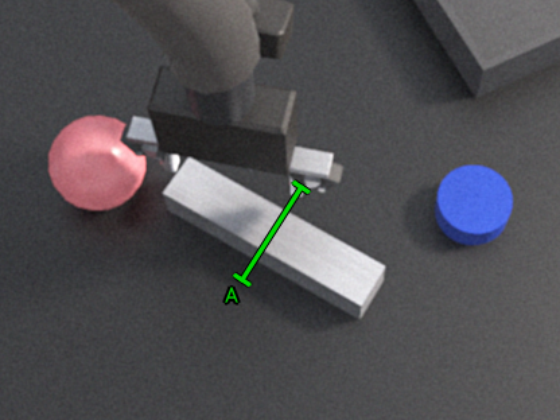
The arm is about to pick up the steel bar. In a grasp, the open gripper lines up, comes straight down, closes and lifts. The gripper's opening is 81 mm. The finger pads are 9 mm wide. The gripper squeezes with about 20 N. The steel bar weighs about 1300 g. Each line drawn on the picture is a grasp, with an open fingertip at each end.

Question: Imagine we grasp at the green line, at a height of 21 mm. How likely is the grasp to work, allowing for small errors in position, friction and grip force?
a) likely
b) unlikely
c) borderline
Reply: a
